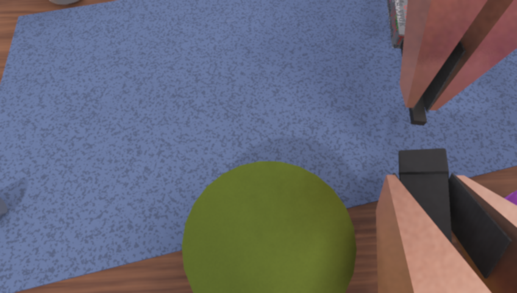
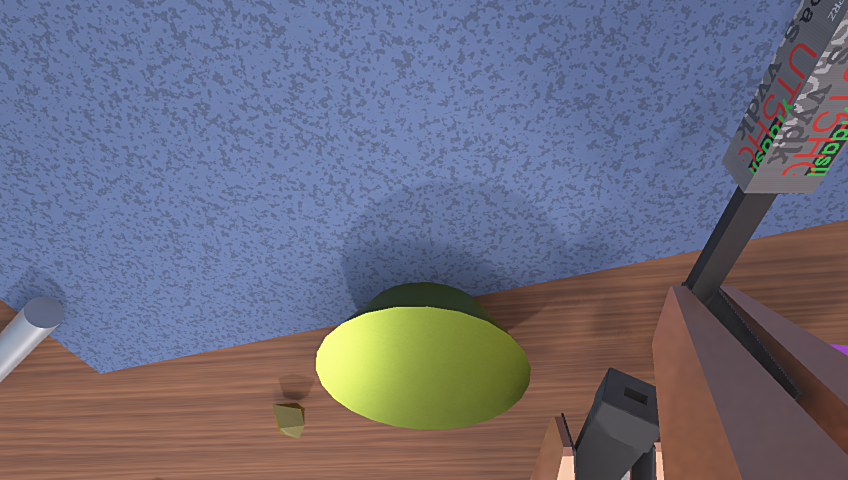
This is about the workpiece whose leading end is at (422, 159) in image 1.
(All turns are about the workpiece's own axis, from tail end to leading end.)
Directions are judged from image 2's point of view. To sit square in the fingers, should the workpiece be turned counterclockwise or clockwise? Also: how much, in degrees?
counterclockwise, 24°

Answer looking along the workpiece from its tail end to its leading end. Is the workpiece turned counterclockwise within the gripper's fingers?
yes
